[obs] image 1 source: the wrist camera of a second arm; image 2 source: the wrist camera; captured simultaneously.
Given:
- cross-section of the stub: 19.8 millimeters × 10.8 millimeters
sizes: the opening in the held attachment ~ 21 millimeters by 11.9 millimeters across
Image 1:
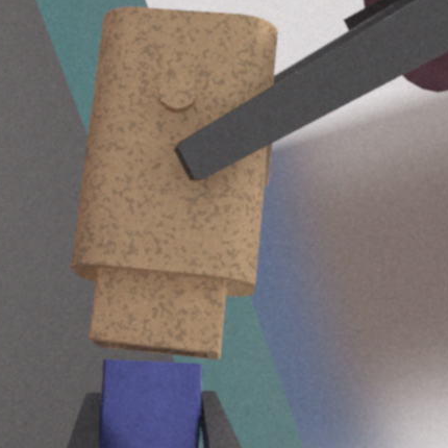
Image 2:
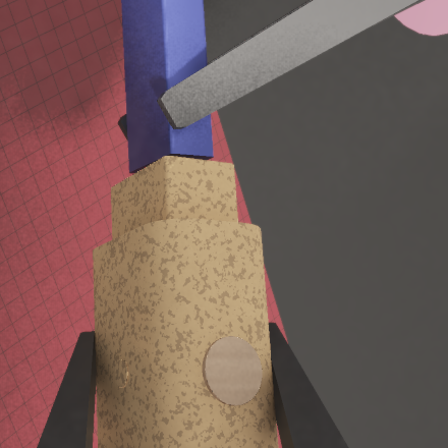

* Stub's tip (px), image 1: (153, 362)
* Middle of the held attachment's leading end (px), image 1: (156, 350)
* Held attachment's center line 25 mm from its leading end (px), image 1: (169, 231)
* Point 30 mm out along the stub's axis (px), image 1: (159, 218)
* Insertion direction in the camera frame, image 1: [-0.05, 0.98, -0.18]
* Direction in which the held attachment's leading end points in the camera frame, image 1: [-0.11, 0.97, -0.21]
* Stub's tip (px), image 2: (170, 165)
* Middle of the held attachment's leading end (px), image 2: (170, 176)
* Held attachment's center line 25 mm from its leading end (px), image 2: (176, 290)
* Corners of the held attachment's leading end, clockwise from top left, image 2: (108, 188), (165, 154), (236, 163), (174, 194)
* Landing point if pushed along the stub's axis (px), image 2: (169, 164)
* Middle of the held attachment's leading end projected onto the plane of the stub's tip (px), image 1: (155, 362)
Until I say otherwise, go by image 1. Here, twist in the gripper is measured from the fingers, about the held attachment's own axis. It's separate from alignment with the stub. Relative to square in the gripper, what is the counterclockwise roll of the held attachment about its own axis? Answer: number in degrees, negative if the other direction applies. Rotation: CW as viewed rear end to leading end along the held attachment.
-29
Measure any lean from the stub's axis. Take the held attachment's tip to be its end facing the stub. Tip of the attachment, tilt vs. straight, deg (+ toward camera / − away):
2°
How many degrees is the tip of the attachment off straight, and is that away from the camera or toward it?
2°, toward the camera
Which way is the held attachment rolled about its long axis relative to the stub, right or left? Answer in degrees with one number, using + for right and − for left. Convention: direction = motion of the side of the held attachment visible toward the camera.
0
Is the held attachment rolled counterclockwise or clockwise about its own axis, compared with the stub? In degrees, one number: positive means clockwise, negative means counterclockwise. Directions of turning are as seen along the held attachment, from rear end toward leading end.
0
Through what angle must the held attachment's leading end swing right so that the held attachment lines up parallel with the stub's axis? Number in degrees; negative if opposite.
4
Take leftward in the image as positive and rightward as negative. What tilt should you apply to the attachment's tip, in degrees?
-4°
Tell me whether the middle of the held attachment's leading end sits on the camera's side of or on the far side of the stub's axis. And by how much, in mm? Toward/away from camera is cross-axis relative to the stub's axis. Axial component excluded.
0 mm
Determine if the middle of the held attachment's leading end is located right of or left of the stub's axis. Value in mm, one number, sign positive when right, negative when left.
0
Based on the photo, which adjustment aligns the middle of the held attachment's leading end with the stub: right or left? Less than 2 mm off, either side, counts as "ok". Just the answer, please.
ok
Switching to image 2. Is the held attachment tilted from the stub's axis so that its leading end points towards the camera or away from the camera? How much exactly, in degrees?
4 degrees away
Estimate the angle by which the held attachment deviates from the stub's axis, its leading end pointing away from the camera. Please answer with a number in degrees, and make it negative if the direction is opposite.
4
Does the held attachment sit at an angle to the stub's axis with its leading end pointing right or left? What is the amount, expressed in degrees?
0 degrees
